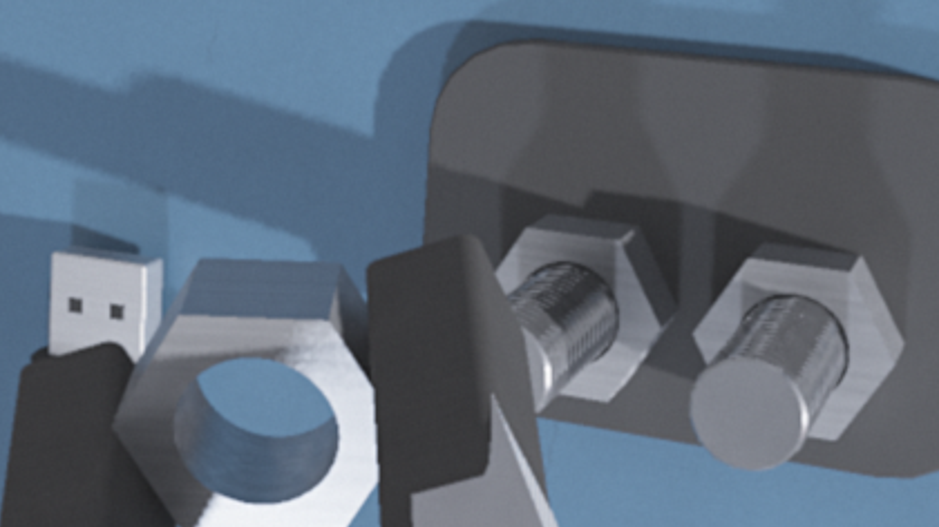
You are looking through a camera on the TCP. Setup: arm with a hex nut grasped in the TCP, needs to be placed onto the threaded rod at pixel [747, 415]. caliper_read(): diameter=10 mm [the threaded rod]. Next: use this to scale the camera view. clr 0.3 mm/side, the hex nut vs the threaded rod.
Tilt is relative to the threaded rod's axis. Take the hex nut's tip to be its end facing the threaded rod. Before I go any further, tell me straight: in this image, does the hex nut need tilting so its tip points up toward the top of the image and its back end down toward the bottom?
No
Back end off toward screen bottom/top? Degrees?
Toward screen bottom, 13.7°
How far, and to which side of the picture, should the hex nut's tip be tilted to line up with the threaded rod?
15.9° to the right
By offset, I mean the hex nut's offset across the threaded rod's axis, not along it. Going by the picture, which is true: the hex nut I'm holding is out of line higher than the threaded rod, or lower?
higher
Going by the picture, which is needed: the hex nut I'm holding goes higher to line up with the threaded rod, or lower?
lower
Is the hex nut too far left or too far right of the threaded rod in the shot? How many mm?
Left, 24 mm
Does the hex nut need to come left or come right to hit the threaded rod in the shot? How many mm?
Right, 24 mm
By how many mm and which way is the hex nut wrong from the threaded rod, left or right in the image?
24 mm left
